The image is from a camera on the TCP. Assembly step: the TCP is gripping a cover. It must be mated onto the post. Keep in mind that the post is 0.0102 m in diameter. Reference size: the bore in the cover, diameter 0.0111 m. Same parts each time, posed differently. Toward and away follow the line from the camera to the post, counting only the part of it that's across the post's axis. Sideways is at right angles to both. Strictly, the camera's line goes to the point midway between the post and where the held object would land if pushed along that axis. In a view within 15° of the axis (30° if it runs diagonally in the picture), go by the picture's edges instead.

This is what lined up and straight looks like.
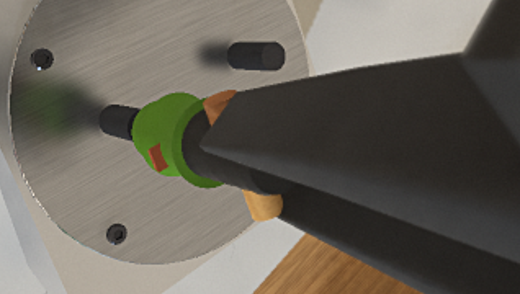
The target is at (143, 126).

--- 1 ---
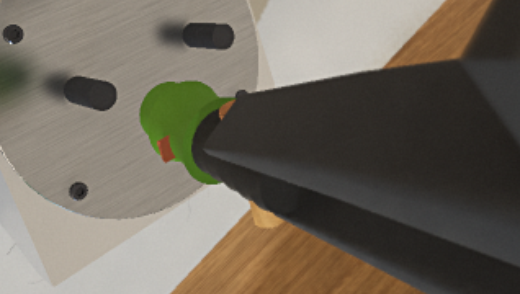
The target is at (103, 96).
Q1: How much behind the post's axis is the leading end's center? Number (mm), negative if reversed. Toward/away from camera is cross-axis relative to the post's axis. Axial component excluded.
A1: -0.4
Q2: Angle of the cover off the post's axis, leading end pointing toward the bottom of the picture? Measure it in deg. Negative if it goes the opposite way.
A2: -8
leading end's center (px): (166, 110)
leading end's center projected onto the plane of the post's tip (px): (102, 95)
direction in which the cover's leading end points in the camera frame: [-0.61, -0.19, 0.77]

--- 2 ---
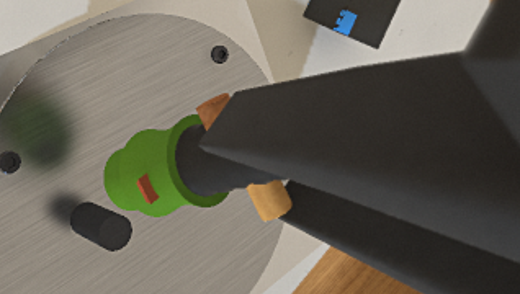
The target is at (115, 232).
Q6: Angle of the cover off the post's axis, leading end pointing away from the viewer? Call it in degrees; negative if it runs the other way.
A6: -5
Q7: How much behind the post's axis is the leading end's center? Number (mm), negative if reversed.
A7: -8.6
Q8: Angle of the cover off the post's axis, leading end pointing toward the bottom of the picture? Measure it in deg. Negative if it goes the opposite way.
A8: 20
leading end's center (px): (129, 179)
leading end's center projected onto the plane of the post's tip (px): (112, 173)
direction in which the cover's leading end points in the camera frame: [-0.75, 0.28, 0.60]

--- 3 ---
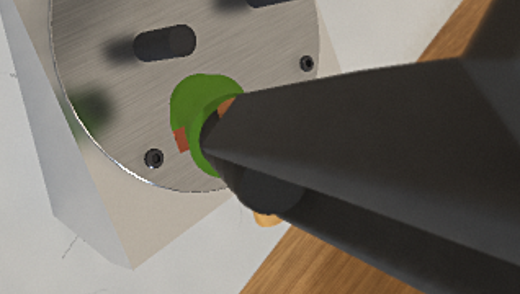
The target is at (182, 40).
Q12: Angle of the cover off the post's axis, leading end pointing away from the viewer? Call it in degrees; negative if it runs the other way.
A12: 19
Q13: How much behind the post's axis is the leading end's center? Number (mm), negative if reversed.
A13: -3.7
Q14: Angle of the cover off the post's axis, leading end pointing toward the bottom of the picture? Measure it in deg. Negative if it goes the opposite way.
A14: -17
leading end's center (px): (197, 101)
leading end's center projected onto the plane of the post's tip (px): (179, 102)
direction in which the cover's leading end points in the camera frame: [-0.41, -0.23, 0.88]

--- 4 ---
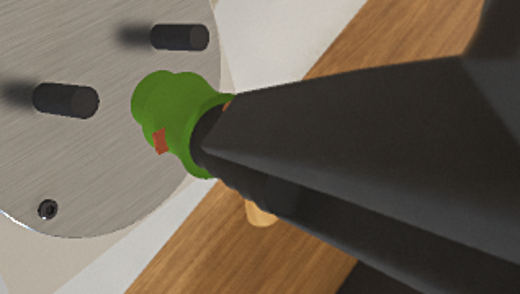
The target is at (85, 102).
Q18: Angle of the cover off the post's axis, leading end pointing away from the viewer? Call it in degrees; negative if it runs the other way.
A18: 6
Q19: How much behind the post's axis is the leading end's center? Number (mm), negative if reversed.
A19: 1.8
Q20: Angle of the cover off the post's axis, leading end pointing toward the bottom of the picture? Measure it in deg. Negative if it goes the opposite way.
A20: -15
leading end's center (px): (157, 98)
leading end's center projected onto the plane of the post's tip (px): (92, 91)
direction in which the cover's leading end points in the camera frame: [-0.66, -0.27, 0.71]

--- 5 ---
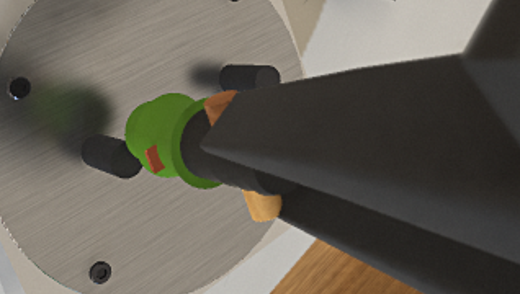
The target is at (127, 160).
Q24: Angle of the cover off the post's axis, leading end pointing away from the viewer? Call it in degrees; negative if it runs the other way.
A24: -3
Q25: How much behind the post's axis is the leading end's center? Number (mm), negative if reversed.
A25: 4.2
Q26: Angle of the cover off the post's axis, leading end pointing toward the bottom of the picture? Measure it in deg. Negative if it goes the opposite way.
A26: 1
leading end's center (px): (151, 130)
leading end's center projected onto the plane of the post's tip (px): (150, 130)
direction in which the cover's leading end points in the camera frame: [-0.65, 0.00, 0.76]

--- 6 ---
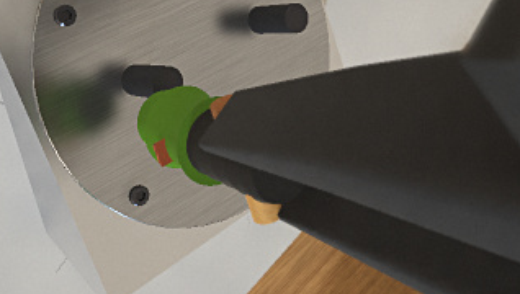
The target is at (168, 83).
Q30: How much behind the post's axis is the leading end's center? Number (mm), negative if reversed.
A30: -1.2
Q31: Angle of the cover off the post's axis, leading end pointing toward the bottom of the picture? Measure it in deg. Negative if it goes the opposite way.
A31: -5
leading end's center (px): (164, 119)
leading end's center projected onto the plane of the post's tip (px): (158, 118)
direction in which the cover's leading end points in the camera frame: [-0.59, -0.09, 0.80]

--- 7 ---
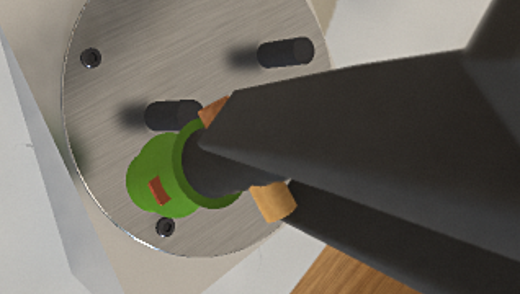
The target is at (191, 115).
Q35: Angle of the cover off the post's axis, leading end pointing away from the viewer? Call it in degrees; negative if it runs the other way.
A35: -1
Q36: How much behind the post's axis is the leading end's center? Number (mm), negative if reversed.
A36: -17.5
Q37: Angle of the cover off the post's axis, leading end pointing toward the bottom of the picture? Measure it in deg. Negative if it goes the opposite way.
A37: 13
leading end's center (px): (153, 181)
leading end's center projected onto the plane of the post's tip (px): (135, 178)
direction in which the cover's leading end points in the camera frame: [-0.63, 0.31, 0.71]
